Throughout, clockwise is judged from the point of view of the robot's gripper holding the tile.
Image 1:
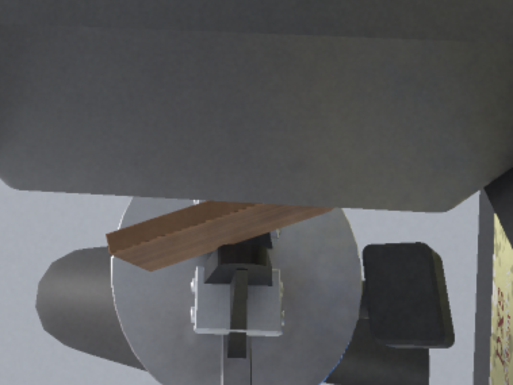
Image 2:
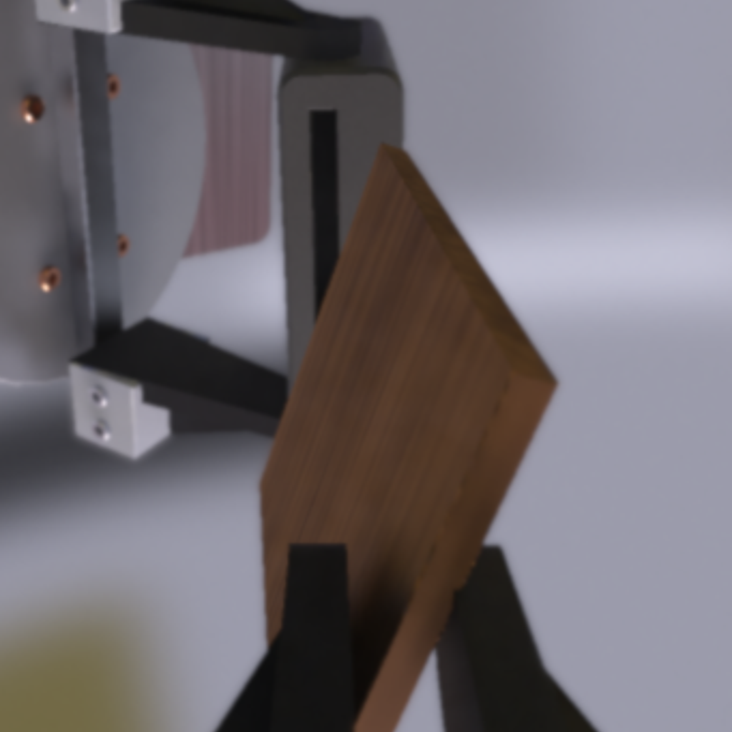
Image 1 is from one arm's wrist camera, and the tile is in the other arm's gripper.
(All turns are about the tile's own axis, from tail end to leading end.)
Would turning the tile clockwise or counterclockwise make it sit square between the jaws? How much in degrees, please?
Counterclockwise, 19 degrees
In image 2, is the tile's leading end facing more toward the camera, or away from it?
Away
